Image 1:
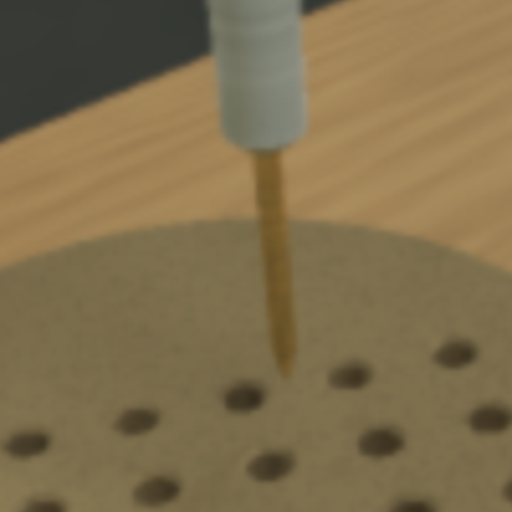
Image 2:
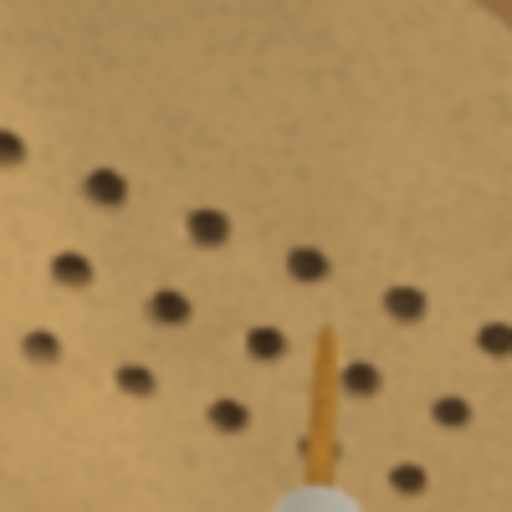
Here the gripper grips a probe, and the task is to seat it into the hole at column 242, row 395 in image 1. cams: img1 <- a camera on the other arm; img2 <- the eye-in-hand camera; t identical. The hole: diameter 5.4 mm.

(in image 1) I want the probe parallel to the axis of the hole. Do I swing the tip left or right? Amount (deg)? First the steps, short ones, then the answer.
Tip at [286, 380]
50 mm back along its center line: [255, 17]
If it were straight, that would be at [252, 18]
The difference has a component of 2.8 px right
At about 9.15 px/mm, that's 2.8 / 9.15 = 0.3 mm
Its back end leans asin(0.3 / 50) = 0° that way
=> 0°
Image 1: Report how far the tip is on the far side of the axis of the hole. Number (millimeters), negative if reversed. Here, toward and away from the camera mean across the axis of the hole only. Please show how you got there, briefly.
Image 1: tip at [286, 380], hole at [242, 395]
Image 2: tip at [328, 323], hole at [305, 268]
Let g be the gap along the axis, d the offset away from image 1's camera, and s the offset to the right in image 1
s ≈ 5.7 mm
In image 1 it looks 1.3 mm out along the axis: 0.79 g + 0.61 d - 0.01 s = 1.3
In image 2 it looks 6.9 mm out along the axis: 0.56 g - 0.73 d + 0.39 s = 6.9
Solving: g = 4.2 mm, d = -3.2 mm
=> -3.2
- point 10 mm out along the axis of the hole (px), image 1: [235, 332]
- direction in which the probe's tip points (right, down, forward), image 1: [0.08, 0.80, 0.60]
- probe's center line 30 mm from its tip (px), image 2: [319, 480]
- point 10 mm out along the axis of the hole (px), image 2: [301, 313]
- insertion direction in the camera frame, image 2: [0.00, -0.61, 0.79]
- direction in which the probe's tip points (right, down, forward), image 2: [-0.01, -0.61, 0.79]
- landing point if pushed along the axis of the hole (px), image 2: [329, 305]
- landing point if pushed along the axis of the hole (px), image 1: [289, 406]
